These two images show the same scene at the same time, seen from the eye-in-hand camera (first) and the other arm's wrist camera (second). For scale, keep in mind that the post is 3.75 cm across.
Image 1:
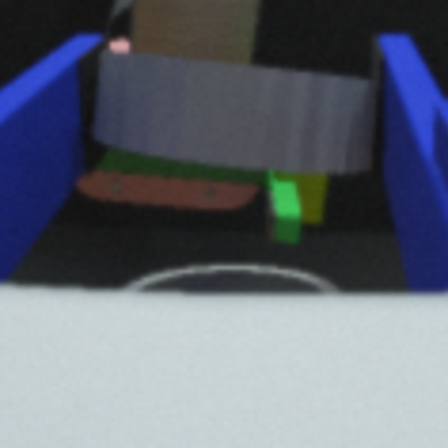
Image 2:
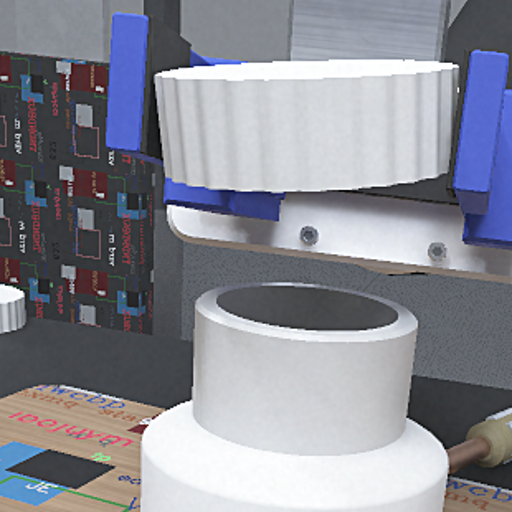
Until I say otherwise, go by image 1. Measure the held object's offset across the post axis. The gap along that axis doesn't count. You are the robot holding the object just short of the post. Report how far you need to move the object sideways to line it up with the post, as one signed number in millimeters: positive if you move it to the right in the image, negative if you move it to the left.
-0.7 mm
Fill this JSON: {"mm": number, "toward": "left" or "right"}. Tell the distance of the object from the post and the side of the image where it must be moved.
{"mm": 0.7, "toward": "left"}
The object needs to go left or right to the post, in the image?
Left
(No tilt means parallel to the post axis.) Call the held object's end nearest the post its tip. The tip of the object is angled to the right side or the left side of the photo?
It is angled to the left side.
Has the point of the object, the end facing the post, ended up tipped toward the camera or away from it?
Toward the camera
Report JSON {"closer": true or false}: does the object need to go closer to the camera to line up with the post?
{"closer": true}
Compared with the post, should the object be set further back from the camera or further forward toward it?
Further forward
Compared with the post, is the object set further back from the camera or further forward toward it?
Further back
